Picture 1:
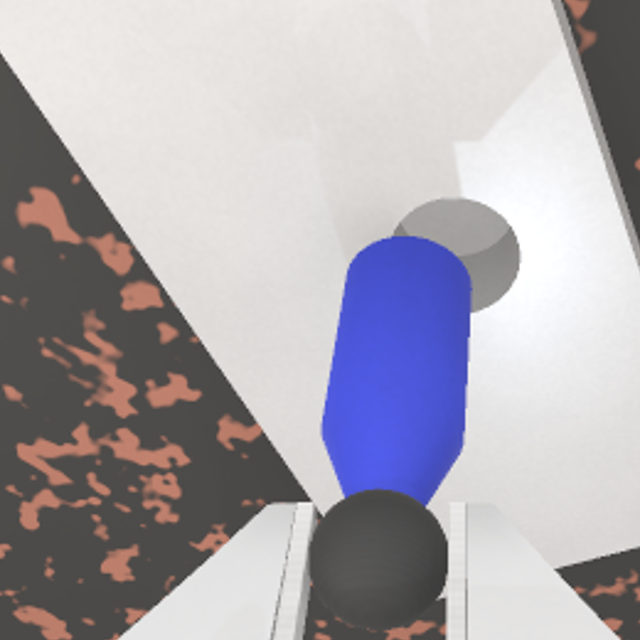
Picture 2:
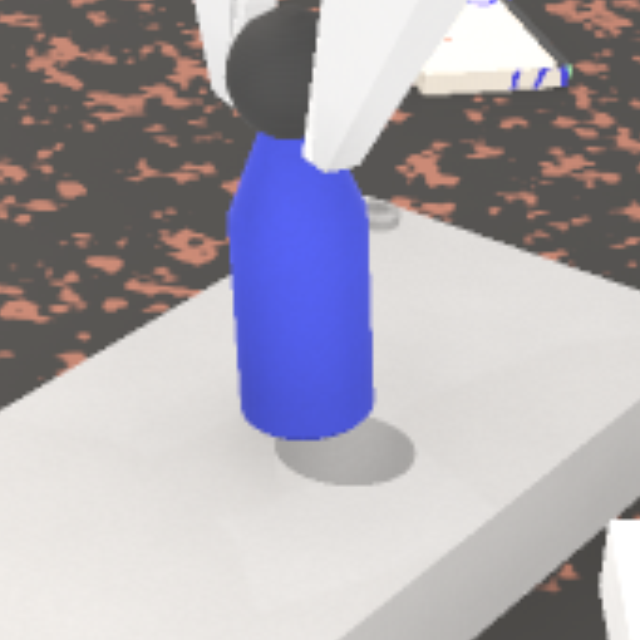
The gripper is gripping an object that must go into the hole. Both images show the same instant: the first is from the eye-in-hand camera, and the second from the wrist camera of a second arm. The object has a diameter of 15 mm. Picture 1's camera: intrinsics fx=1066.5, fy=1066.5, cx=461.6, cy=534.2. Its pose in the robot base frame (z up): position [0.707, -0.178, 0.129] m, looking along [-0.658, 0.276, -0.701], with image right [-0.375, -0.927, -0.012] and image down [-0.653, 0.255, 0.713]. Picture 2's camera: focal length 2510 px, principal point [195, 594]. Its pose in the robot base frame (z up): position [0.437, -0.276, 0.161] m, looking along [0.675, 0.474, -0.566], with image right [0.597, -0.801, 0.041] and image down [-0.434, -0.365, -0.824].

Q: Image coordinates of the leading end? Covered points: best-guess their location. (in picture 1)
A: [409, 286]
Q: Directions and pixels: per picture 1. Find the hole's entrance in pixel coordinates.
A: [454, 258]
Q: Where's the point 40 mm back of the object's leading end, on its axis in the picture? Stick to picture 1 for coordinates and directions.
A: [379, 554]
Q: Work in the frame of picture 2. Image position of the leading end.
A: [307, 406]
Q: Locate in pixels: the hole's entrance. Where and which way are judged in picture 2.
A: [345, 448]
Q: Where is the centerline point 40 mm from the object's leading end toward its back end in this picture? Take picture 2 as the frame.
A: [290, 78]
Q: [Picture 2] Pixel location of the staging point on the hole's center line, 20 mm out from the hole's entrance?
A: [358, 289]
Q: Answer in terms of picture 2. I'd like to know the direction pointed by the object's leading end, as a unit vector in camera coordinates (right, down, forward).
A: [0.07, 0.80, 0.59]
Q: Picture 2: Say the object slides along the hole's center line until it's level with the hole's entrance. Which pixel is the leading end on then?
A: [305, 430]
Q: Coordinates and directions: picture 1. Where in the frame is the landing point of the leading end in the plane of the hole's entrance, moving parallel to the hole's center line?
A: [410, 271]
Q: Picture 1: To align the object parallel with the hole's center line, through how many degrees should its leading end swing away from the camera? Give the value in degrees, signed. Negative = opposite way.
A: 7
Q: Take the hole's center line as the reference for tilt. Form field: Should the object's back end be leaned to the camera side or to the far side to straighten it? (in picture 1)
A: The back end should be leaned 7° to the camera side.
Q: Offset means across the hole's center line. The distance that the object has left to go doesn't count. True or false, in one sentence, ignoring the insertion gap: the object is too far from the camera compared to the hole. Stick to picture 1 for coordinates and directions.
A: True, it is too far from the camera.
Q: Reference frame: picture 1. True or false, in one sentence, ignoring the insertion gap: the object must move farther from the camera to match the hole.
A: False, it must not move farther from the camera.
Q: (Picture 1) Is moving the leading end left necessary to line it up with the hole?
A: no
